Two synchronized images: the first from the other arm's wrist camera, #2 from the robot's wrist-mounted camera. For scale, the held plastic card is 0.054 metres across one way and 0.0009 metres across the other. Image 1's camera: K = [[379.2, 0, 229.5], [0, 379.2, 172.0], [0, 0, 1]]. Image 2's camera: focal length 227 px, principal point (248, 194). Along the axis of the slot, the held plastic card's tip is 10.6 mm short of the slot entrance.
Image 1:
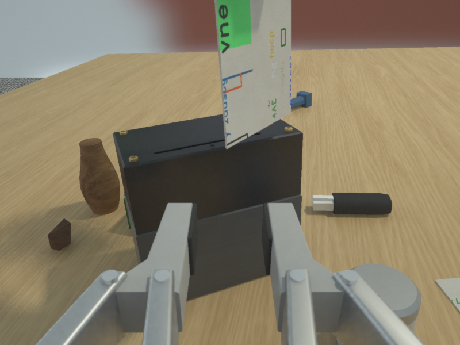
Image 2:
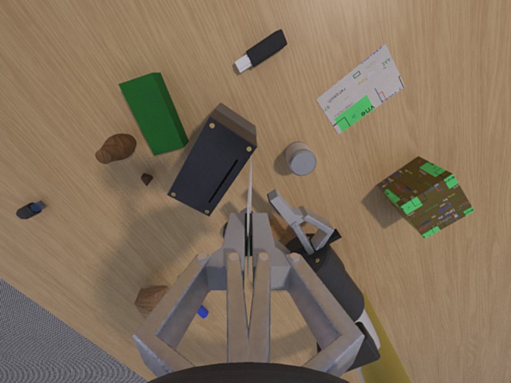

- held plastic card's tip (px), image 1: (261, 129)
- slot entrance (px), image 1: (209, 142)
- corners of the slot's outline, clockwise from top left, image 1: (154, 152), (259, 132), (260, 133), (155, 153)

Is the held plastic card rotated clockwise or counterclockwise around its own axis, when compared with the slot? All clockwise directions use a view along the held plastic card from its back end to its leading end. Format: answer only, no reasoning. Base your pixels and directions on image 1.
counterclockwise
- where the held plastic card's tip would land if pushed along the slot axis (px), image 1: (262, 150)
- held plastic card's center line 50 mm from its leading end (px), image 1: (258, 9)
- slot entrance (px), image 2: (222, 182)
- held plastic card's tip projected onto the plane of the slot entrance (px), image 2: (251, 178)
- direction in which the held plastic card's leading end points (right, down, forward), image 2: [0.03, -0.47, 0.88]
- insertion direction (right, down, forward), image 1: [0.05, 0.89, 0.45]
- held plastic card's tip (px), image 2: (251, 183)
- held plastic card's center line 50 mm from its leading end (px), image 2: (249, 212)

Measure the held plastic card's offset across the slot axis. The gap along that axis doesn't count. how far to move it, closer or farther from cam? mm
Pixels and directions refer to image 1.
farther, 13.1 mm

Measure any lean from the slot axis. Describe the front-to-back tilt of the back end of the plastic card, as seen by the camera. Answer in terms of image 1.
Leaning away from the camera

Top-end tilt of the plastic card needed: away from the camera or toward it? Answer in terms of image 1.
The top end needs tilting 2° toward the camera.
